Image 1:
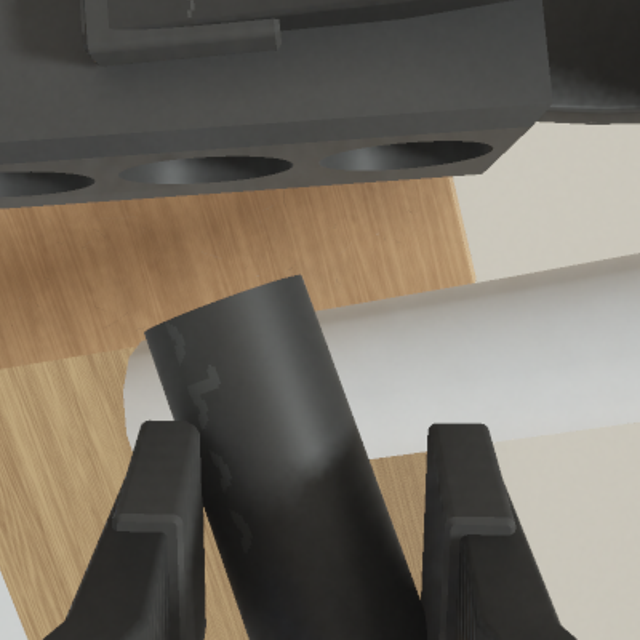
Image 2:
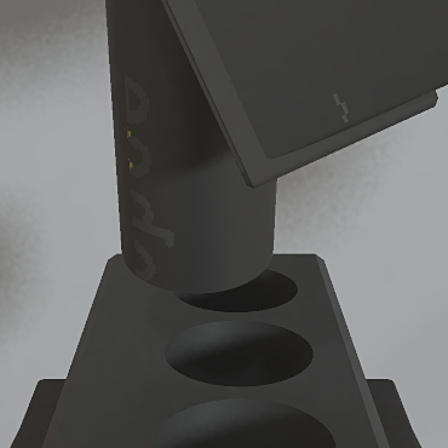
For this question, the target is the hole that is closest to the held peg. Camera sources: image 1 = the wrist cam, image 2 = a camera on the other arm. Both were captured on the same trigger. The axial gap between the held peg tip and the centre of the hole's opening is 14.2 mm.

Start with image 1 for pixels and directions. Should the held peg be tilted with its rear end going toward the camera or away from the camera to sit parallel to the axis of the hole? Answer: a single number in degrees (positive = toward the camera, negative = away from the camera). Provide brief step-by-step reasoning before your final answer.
If it were straight, the held peg would be seen about 88° from end-on
It's seen about 87° from end-on
Its rear end leans 88 - 87 = 1° toward the camera, so its tip points away from the camera
Final answer: -1

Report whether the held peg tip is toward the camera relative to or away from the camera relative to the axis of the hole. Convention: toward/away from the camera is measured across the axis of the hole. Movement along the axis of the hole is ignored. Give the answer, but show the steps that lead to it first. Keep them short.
Image 1: tip at (223,303), hole at (206,171)
Image 2: tip at (197,246), hole at (238,350)
Let g be the gap along the axis, d the offset away from image 1's camera, and s the offset to the right in image 1
s ≈ 1.0 mm
In image 1 it looks 14.8 mm out along the axis: 0.99 g + 0.15 d = 14.8
In image 2 it looks -5.1 mm across the axis (right is positive): -1.0 d - 0.05 s = -5.1
Solving: g = 14.2 mm, d = 5.0 mm
Final answer: Away

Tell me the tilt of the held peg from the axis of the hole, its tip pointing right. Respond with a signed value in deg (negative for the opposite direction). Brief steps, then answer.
Tip at (223,303)
30 mm back along its center line: (317,568)
If it were straight, that would be at (240,585)
The difference has a component of 77.5 px right
At about 9.37 px/mm, that's 77.5 / 9.37 = 8.3 mm
Its rear end leans asin(8.3 / 30) = 16° that way, so its tip points left
Final answer: -16

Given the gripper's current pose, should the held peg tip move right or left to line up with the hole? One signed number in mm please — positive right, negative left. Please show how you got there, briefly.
Tip at (223,303), hole at (206,171)
Gap along the axis ≈ 14.2 mm
Pushed straight in, it lands at (215,177)
Its miss has a component of 8.9 px right
Scale that way ≈ 9.11 px/mm
Offset = 8.9 / 9.11 = 1.0 mm
Final answer: -1.0
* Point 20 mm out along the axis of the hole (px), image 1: (217,358)
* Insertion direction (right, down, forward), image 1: [-0.07, -0.99, 0.14]
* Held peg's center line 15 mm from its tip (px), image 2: (196,136)
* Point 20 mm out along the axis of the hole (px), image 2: (239,199)
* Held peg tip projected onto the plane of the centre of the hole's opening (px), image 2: (198,352)
